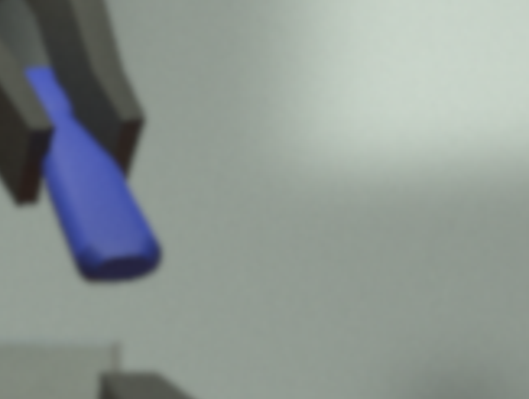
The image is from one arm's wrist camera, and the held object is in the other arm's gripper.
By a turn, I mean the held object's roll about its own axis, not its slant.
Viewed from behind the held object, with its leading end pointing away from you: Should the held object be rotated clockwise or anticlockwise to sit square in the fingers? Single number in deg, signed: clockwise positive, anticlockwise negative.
-7

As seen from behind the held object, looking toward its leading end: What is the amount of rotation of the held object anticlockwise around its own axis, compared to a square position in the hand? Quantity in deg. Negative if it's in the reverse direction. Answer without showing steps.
-7

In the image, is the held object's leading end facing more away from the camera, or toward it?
toward
